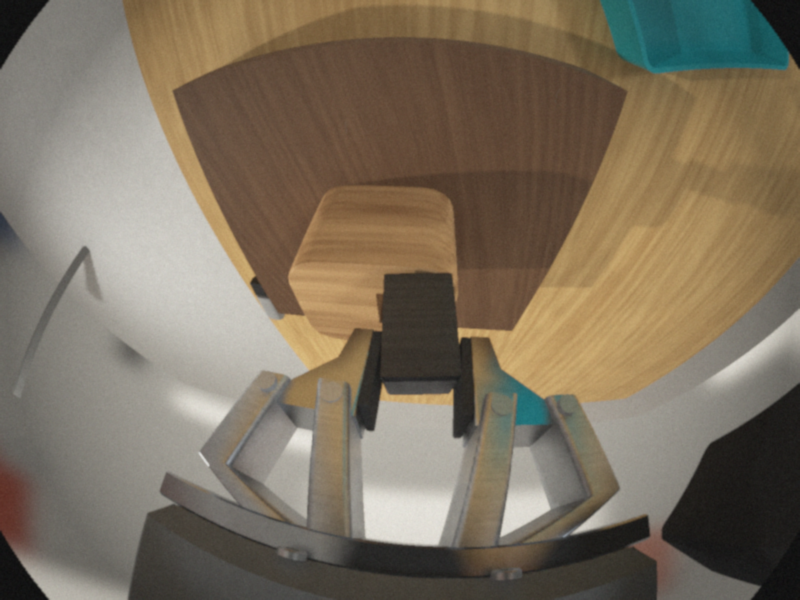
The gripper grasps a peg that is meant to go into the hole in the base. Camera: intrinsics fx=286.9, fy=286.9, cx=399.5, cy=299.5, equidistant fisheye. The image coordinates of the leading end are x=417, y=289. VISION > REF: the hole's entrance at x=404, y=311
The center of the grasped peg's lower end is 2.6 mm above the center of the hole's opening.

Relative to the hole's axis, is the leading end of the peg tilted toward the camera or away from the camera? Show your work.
Leading end at x=417, y=289
20 mm back along its center line: x=419, y=354
If it were straight, that would be at x=413, y=351
The difference has a component of 3.0 px away from the camera
At about 1.61 px/mm, that's 3.0 / 1.61 = 1.9 mm
Its back end leans asin(1.9 / 20) = 5° that way, so its leading end points toward the camera
=> Toward

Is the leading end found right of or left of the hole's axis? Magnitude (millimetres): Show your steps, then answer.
Leading end at x=417, y=289, hole at x=404, y=311
Gap along the axis ≈ 2.6 mm
Pushed straight in, it lands at x=417, y=282
Its miss has a component of 11.0 px right
Scale that way ≈ 3.12 px/mm
Offset = 11.0 / 3.12 = 3.5 mm
=> Right, 3.5 mm

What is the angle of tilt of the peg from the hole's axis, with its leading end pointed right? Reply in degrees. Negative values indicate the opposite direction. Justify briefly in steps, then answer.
Leading end at x=417, y=289
20 mm back along its center line: x=419, y=354
If it were straight, that would be at x=413, y=351
The difference has a component of 6.7 px right
At about 3.88 px/mm, that's 6.7 / 3.88 = 1.7 mm
Its back end leans asin(1.7 / 20) = 5° that way, so its leading end points left
=> -5

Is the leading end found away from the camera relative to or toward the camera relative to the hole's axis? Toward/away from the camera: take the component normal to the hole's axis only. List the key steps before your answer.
Leading end at x=417, y=289, hole at x=404, y=311
Gap along the axis ≈ 2.6 mm
Pushed straight in, it lands at x=417, y=282
Its miss has a component of 30.0 px toward the camera
Scale that way ≈ 1.81 px/mm
Offset = 30.0 / 1.81 = 16.6 mm
=> Toward
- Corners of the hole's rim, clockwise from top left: x=375, y=293, x=434, y=297, x=429, y=326, x=379, y=322
